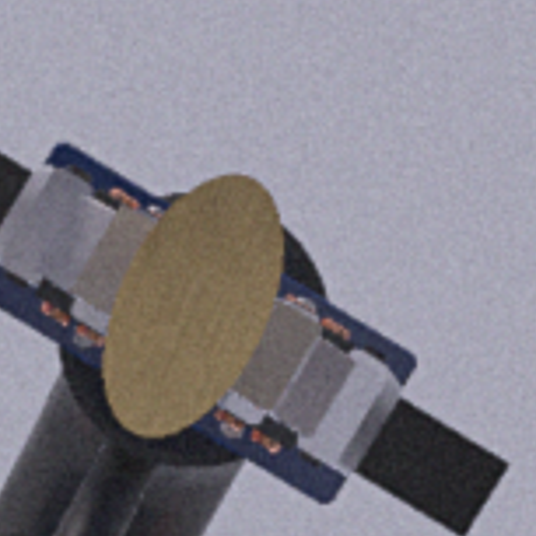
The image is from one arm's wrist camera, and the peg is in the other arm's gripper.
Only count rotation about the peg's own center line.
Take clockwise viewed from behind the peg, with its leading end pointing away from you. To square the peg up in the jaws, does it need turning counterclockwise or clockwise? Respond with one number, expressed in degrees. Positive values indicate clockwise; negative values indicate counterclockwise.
-7
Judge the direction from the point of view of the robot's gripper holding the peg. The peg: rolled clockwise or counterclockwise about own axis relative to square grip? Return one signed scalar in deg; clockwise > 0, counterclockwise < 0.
7
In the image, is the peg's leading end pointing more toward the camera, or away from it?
toward
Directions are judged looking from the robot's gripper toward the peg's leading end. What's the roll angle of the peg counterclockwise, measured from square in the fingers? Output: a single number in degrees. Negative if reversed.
-7
